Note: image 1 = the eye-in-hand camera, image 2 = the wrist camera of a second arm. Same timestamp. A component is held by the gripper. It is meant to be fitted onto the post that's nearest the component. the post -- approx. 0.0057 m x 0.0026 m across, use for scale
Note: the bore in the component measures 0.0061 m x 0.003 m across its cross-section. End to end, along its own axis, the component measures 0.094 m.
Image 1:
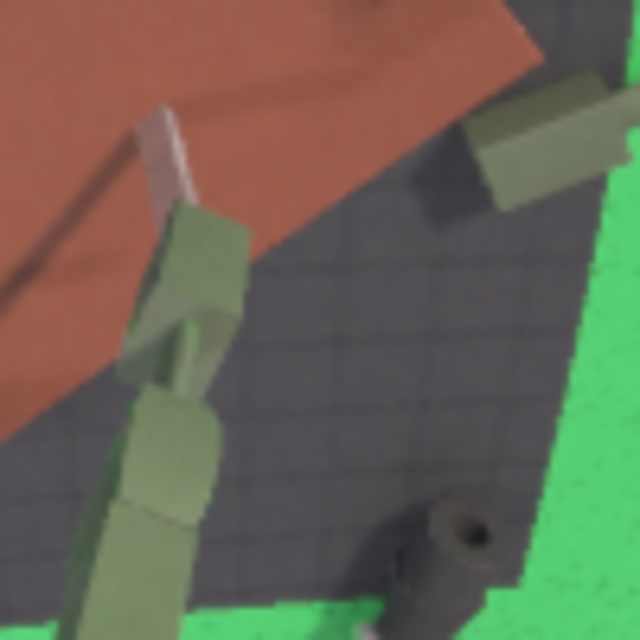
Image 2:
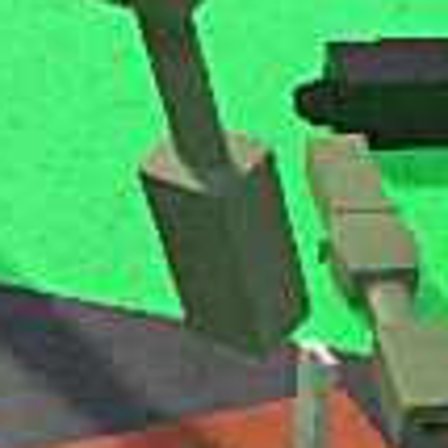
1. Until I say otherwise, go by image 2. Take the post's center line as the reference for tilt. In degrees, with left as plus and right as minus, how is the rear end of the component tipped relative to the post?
+14.4°

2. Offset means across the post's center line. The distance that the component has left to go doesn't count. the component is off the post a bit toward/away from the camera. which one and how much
away, 2 mm

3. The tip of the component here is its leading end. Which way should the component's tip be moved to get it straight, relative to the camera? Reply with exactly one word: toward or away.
toward

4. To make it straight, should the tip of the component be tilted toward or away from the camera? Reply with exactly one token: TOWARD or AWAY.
TOWARD

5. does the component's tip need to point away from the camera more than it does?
no

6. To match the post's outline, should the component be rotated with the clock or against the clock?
with

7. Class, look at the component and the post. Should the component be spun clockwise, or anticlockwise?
clockwise

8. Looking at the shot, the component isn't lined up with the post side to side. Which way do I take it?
Right
